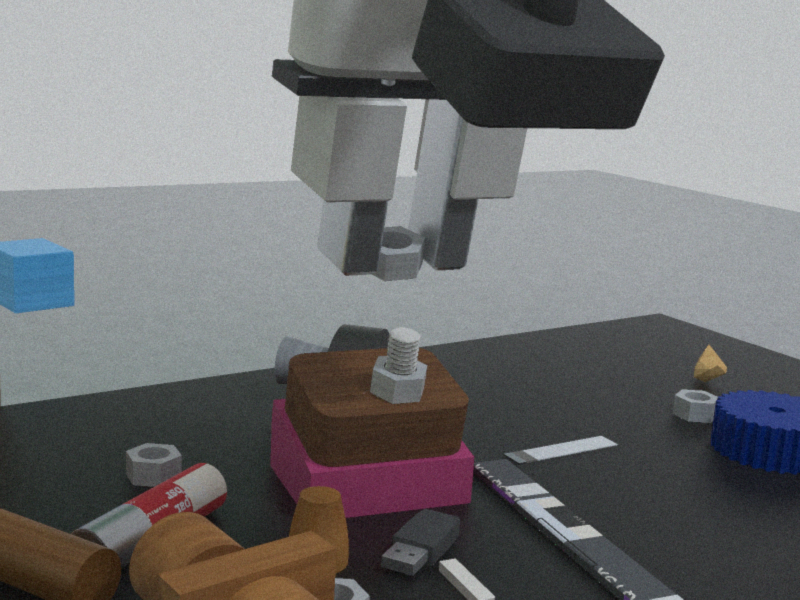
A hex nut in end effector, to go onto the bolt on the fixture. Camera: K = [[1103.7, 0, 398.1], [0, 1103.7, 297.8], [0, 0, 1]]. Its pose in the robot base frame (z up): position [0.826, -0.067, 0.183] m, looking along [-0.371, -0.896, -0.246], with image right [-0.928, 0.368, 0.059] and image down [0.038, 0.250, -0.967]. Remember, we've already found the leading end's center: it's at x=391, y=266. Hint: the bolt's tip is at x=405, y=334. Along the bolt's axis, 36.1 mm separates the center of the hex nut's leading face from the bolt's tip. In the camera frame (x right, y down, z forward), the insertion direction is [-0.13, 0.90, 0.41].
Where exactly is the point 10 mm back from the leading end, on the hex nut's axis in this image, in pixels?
x=393, y=240

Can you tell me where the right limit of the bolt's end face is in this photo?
x=420, y=336

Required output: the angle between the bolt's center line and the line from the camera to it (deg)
64°

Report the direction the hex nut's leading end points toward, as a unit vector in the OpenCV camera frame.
[-0.07, 0.86, 0.51]

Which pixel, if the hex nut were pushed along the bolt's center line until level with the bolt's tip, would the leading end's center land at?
x=379, y=359

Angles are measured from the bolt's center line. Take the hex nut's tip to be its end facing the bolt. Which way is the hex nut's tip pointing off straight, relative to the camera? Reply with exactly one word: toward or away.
away

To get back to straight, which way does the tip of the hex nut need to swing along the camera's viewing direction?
Toward the camera

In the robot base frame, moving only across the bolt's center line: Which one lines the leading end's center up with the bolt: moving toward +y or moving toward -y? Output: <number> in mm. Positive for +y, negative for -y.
-18.0

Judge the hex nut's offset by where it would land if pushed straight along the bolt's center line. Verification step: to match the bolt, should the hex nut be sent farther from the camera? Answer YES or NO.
YES

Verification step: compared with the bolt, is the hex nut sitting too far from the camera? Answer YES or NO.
NO

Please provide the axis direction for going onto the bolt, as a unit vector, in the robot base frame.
[0.00, -0.19, -0.98]

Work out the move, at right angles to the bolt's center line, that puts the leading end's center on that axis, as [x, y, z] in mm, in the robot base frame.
[-17.0, -18.0, 3.4]

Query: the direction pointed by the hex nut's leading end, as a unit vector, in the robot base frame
[-0.09, -0.27, -0.96]
